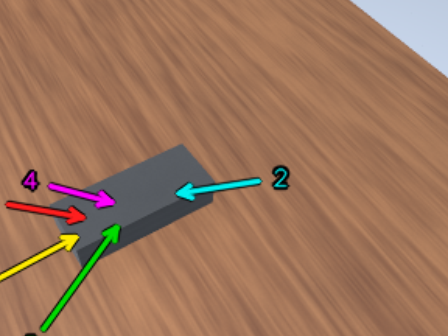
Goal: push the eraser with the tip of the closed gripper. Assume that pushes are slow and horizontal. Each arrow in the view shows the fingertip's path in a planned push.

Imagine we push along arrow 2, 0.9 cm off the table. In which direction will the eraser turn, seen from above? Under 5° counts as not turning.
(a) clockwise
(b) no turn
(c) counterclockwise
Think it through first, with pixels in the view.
The push goes from [258, 181] to [178, 193].
In the view, it goes mostly left.
The center of mass is at [134, 203].
The push's line passes through the center of mass.
Pushing left, through the center of mass, slides it with almost no turn.
Answer: b
